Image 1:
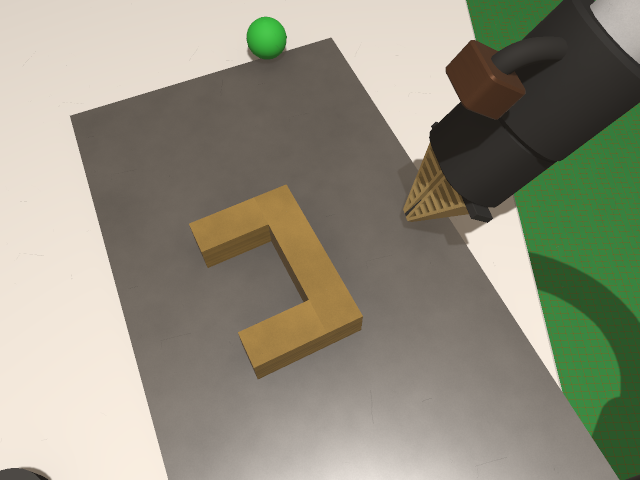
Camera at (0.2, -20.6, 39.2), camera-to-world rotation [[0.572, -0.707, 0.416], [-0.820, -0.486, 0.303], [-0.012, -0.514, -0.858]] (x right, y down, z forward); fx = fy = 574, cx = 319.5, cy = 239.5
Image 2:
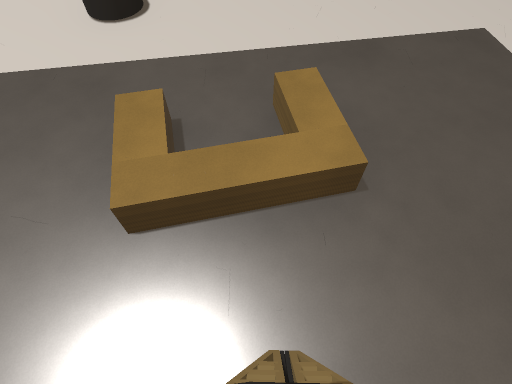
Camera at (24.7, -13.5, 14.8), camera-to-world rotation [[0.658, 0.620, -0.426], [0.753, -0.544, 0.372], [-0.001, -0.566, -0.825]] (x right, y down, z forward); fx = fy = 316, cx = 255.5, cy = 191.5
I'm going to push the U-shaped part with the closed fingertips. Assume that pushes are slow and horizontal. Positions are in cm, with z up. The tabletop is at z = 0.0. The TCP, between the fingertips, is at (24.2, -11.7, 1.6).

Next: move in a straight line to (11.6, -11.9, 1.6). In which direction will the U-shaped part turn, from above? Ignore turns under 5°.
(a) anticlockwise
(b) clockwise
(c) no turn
b

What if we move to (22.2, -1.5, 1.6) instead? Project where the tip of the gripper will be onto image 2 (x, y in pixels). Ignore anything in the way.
(398, 180)

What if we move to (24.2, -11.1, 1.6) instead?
(294, 345)

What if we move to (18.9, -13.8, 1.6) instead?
(160, 286)
